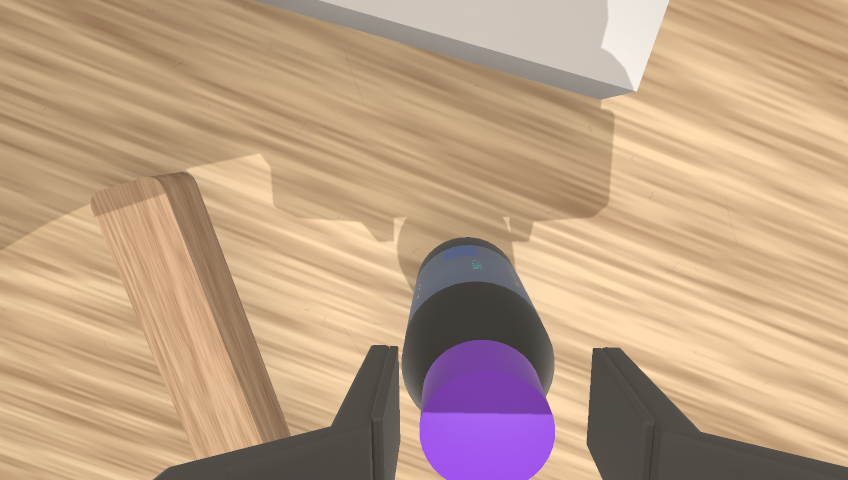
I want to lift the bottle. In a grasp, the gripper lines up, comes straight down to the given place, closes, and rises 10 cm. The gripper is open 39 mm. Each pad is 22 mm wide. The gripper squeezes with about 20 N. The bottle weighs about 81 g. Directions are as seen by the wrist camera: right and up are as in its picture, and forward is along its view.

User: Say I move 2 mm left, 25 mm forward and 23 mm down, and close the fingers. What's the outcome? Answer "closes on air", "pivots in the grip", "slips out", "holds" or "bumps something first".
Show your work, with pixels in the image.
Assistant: Open fingertips: [397, 454] and [550, 456]
Their height above the table: 81 mm
Way in: clear.
The fingers overlap it by 21 mm from their tips.
They meet a corner or a slope.
That's too steep for friction to hold.
Answer: slips out

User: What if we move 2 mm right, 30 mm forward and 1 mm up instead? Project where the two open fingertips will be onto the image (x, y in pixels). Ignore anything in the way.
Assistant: [413, 356] and [559, 358]

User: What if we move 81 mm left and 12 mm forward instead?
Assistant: [52, 378] and [217, 380]

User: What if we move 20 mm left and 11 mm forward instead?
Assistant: [316, 379] and [486, 381]
